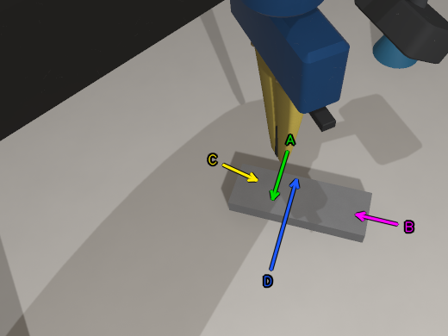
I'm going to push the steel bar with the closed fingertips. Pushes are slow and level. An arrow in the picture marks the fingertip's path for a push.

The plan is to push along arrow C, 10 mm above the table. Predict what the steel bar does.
It slides along with almost no turn.
